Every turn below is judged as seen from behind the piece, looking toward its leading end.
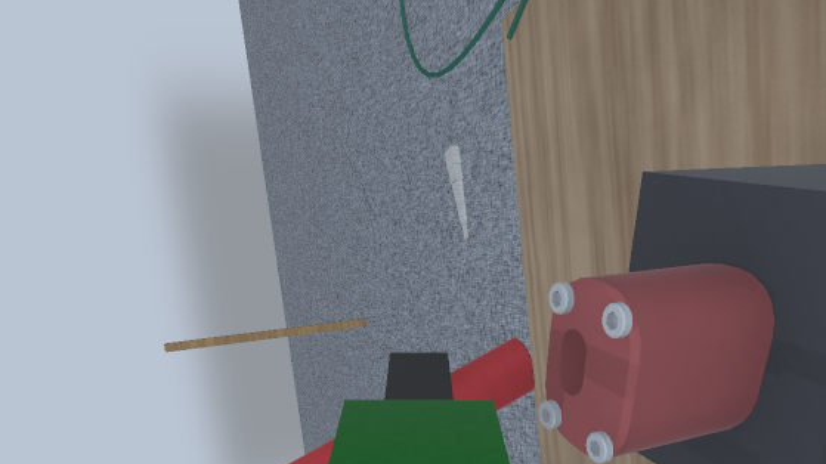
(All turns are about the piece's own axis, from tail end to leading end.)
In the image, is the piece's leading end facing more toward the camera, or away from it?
Away
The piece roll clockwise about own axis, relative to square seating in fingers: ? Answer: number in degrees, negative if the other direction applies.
14
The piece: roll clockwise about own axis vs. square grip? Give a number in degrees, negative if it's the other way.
14
